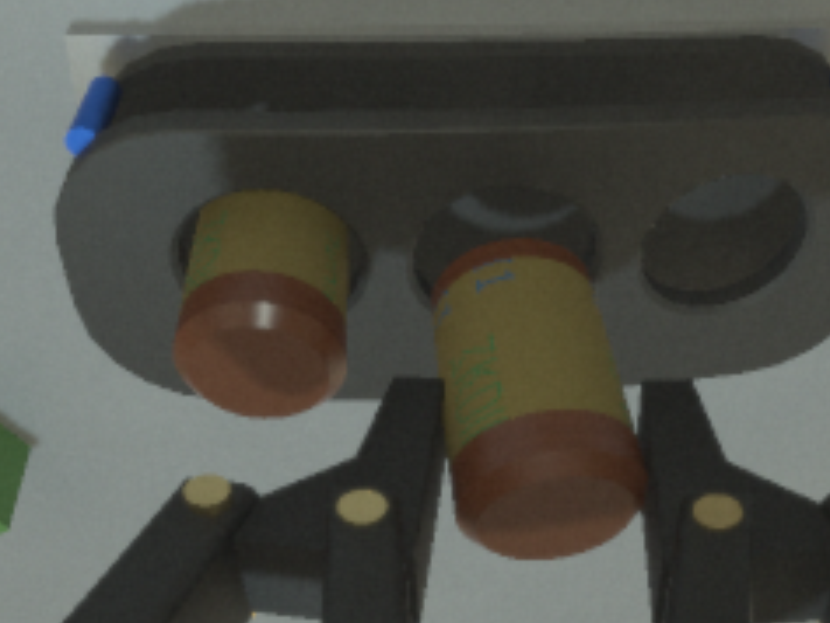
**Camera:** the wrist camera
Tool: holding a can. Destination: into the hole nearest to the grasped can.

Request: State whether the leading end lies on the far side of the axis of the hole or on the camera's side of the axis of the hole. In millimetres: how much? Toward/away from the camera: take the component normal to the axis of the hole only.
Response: Far side, 0.9 mm
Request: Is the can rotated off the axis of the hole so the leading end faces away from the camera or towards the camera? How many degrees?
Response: 0°
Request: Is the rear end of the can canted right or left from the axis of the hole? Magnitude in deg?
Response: 0°
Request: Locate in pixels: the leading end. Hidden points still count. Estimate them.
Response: (509, 287)
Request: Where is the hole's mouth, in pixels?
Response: (505, 263)
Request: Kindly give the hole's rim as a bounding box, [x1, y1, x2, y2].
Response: [414, 191, 596, 326]
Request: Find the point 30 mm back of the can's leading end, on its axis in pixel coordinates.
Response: (546, 469)
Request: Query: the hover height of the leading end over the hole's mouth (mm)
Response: 3.9 mm
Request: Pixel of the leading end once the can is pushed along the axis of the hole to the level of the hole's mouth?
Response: (506, 268)
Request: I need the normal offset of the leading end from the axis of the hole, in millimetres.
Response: 0.9 mm
